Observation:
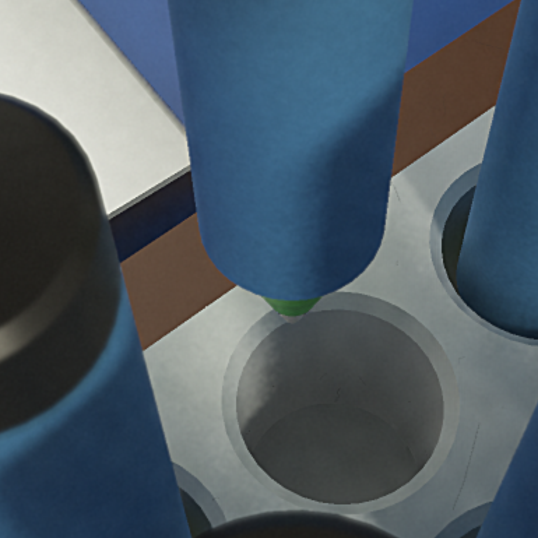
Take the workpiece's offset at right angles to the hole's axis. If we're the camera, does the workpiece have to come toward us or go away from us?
toward us

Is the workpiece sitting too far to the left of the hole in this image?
Yes
